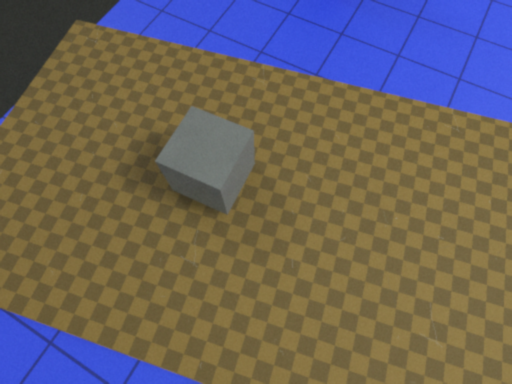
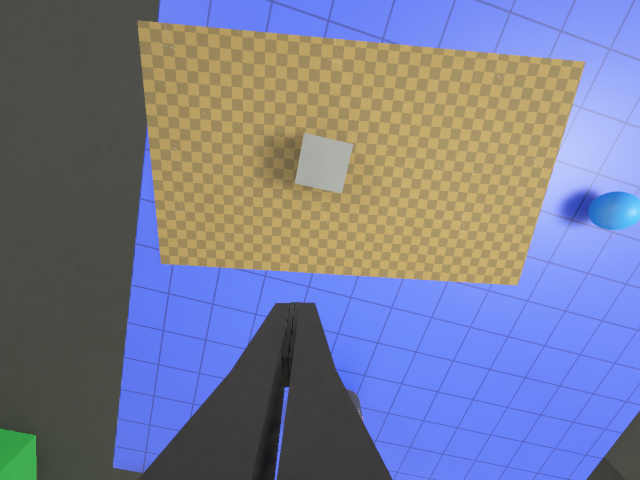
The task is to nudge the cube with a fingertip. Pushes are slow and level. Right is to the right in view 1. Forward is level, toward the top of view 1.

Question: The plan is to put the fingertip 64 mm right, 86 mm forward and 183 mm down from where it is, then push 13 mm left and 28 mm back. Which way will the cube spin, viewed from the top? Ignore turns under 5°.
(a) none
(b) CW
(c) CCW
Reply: b
